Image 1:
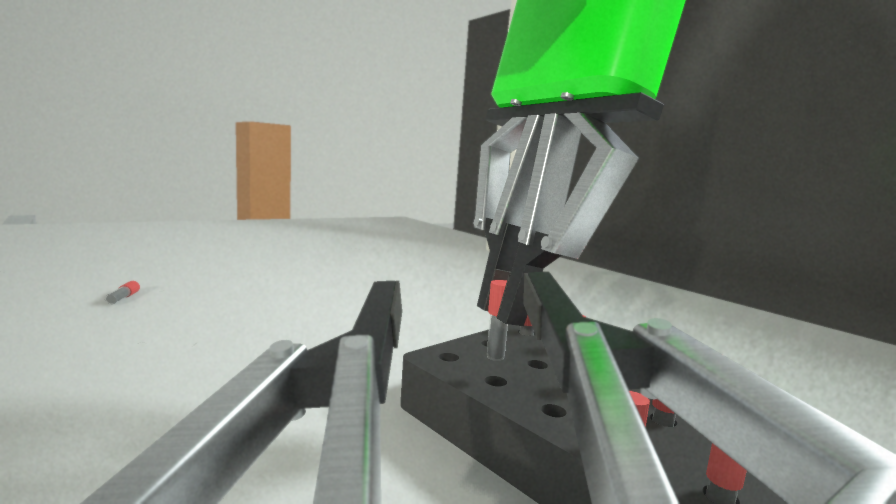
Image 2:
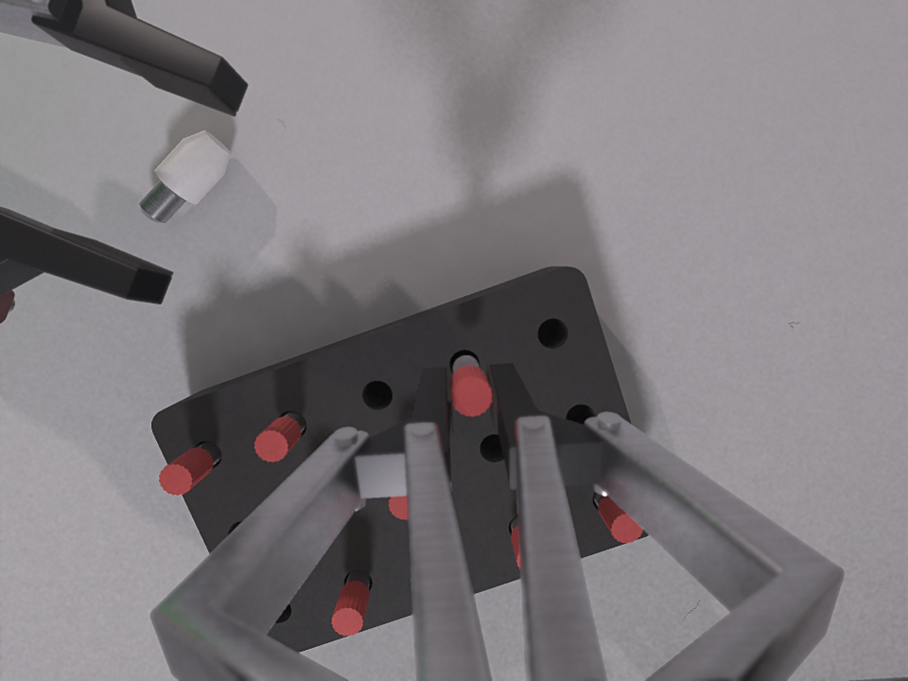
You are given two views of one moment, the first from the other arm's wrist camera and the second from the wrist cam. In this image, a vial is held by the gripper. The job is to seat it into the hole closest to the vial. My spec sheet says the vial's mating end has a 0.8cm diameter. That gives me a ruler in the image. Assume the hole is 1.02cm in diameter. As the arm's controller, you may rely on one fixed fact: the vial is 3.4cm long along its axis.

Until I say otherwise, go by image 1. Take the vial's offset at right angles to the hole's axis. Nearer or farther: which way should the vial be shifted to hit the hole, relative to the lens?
Farther

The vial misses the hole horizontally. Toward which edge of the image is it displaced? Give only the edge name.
left

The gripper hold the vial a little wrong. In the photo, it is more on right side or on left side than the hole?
Left side
